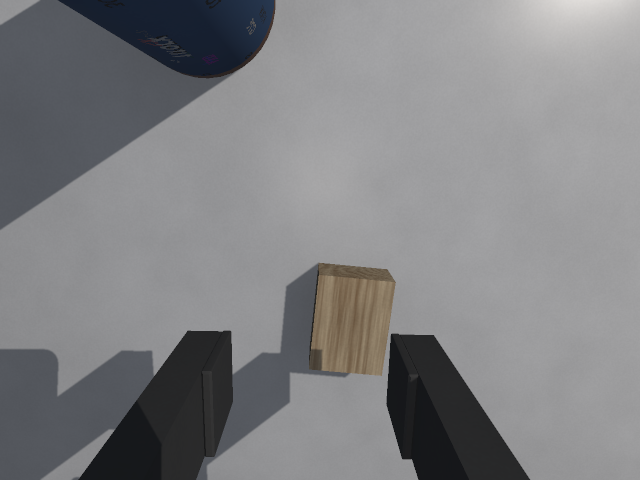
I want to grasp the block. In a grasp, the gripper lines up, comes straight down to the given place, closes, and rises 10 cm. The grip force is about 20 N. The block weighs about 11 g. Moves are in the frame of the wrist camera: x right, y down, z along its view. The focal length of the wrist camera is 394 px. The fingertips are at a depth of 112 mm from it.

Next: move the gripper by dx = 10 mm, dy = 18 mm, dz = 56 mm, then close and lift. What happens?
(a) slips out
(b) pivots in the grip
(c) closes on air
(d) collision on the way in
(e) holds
e
